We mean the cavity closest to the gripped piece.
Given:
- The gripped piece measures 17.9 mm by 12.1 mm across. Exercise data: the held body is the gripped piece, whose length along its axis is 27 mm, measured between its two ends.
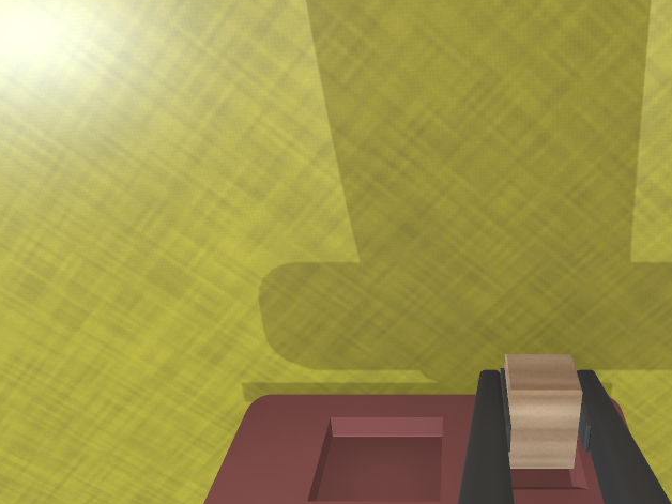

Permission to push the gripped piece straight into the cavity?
Yes. It's lined up and straight, so slide it straight in.

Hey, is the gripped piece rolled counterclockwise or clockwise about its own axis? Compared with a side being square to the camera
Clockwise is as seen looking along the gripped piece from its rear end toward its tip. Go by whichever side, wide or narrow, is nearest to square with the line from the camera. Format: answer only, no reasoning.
counterclockwise

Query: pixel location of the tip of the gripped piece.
(536,447)

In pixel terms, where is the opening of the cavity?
(536,455)

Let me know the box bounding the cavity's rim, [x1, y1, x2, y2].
[498, 432, 578, 481]

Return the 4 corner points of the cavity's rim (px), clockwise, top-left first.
(498,432), (567,432), (578,481), (503,481)

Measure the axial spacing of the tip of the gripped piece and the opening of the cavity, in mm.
3.0 mm

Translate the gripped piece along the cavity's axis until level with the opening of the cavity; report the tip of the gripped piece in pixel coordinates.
(535,455)
